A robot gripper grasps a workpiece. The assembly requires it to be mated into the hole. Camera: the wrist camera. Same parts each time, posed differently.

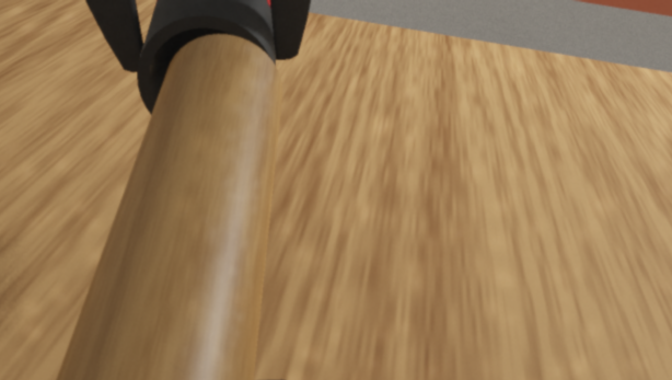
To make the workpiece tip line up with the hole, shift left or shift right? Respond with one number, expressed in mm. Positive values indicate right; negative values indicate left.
-4.7

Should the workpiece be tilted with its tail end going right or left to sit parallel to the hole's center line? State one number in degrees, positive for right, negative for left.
3

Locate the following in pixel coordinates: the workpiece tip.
(224, 90)

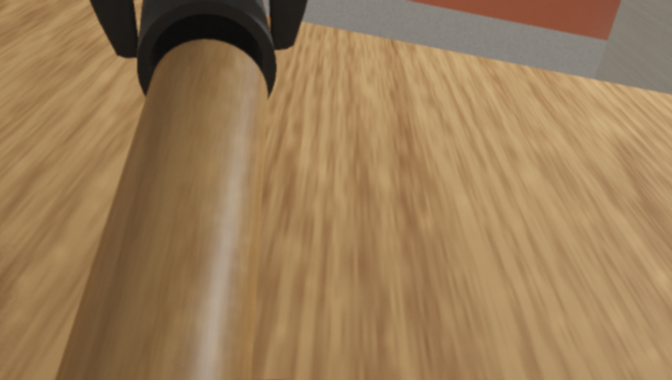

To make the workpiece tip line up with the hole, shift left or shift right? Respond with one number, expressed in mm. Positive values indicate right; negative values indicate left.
0.0

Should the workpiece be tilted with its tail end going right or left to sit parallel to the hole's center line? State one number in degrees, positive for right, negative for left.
6

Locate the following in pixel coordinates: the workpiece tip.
(209, 95)

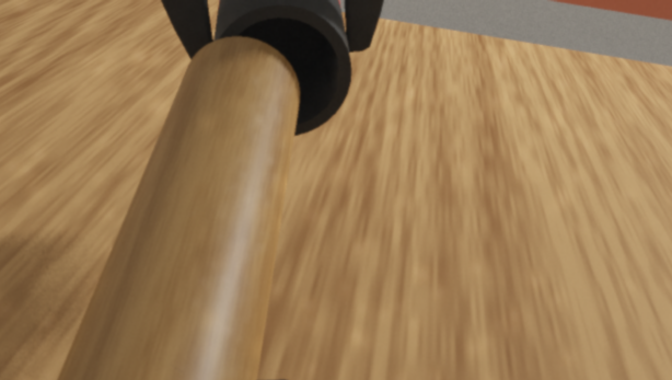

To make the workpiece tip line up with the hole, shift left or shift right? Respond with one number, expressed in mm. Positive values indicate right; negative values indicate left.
10.2

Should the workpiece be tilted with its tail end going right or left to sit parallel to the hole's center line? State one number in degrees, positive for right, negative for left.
6

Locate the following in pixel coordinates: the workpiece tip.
(241, 92)

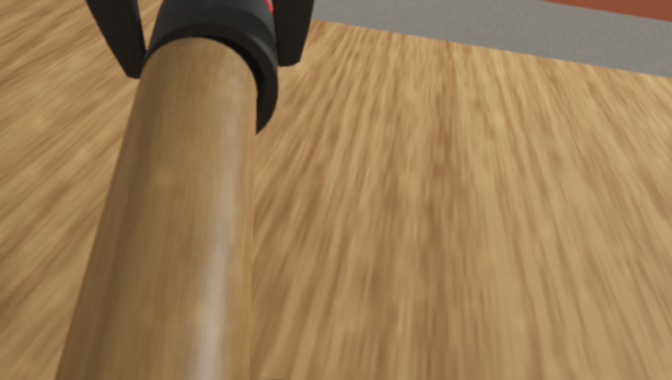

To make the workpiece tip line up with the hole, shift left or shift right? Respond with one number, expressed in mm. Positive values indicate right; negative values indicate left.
2.8

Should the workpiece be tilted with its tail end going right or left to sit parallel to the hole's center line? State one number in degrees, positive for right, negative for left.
0

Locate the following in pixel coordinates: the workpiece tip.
(198, 93)

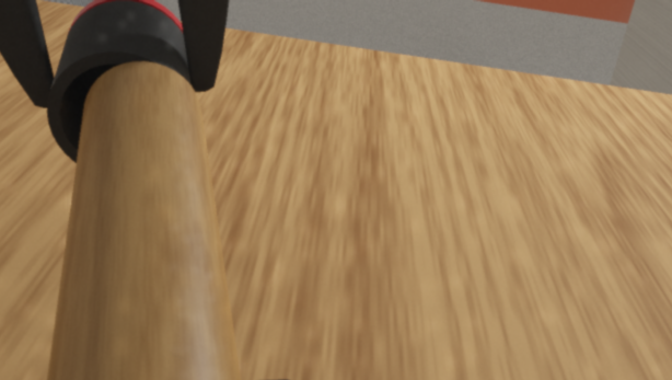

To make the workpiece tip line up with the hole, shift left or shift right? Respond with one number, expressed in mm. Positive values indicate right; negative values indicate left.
-5.9

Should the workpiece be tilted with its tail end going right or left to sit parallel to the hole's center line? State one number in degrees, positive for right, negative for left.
-2

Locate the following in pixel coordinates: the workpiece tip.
(143, 117)
